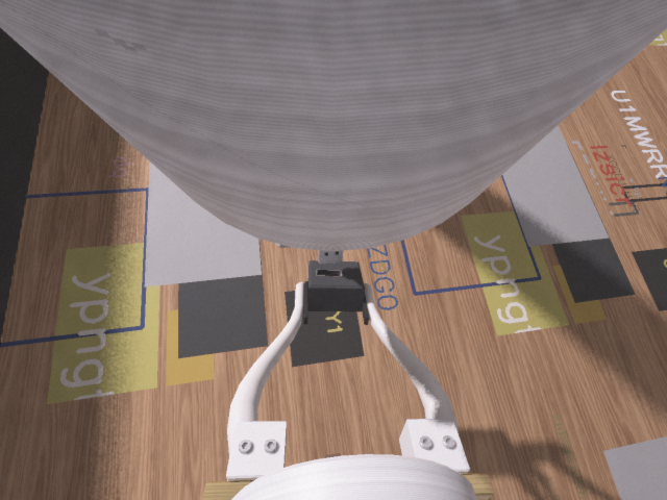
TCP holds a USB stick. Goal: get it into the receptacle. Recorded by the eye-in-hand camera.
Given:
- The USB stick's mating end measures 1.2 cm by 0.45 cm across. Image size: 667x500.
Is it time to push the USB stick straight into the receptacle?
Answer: No. Turn the USB stick 11° clockwise, as seen from its back end. Then guide it straight in.
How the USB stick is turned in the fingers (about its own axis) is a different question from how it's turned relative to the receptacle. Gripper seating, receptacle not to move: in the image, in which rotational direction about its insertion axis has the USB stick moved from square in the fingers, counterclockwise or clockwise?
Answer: Counterclockwise
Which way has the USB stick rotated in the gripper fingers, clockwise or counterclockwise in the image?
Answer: Counterclockwise
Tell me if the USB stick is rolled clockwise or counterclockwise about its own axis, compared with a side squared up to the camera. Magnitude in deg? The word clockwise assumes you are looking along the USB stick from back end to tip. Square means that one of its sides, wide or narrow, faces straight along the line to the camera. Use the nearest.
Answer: Counterclockwise, 17°
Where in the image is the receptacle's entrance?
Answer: (329, 273)
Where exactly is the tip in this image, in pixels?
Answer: (329, 261)
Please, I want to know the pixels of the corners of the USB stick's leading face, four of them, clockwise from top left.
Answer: (317, 259), (339, 257), (342, 262), (319, 264)
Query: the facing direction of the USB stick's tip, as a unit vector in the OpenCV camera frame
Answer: [-0.07, 0.86, 0.50]
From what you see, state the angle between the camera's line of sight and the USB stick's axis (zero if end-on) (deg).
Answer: 58°
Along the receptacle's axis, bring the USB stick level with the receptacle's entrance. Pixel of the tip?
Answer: (328, 272)
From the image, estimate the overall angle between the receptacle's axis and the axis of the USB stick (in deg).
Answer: 0°
